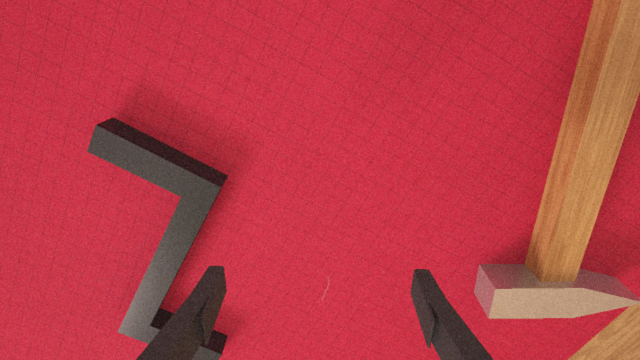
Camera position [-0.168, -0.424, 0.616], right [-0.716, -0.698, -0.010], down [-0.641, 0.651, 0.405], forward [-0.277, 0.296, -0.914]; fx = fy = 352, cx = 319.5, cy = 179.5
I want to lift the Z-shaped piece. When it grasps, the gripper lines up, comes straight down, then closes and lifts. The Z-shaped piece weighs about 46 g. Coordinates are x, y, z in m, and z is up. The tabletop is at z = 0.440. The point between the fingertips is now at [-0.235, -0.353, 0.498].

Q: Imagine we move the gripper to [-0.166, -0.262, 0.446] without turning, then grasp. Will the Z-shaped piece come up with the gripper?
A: No.
